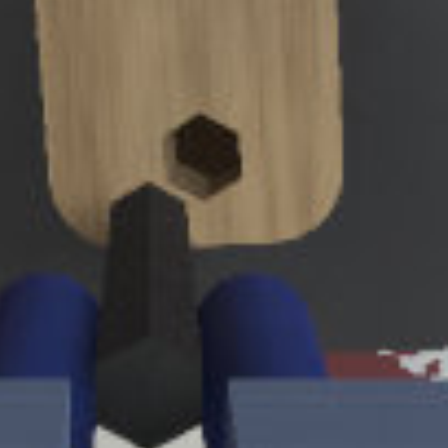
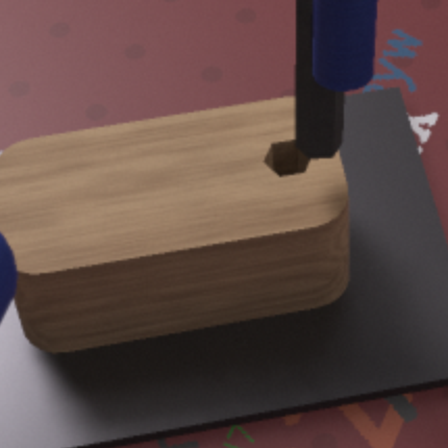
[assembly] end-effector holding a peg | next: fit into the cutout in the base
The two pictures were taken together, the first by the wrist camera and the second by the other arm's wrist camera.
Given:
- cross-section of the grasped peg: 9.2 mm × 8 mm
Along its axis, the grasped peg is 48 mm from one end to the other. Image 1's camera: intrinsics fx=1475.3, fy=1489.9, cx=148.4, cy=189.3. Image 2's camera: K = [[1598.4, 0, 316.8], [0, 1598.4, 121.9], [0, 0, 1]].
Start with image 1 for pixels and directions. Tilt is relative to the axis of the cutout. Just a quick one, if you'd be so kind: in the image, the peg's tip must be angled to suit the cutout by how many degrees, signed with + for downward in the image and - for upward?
+3°

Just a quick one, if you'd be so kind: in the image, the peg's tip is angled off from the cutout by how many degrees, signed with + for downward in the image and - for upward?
-3°

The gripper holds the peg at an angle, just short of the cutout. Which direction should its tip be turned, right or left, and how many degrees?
Right, 6 degrees

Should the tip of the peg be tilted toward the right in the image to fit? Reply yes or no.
yes

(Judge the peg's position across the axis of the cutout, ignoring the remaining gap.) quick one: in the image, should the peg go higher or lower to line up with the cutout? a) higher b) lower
a

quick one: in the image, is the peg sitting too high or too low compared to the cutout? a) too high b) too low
b

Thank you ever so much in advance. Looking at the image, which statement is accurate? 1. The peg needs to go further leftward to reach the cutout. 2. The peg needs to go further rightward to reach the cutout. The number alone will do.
2

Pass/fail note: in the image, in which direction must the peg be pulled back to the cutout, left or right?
Right

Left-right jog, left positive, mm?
-5.0 mm
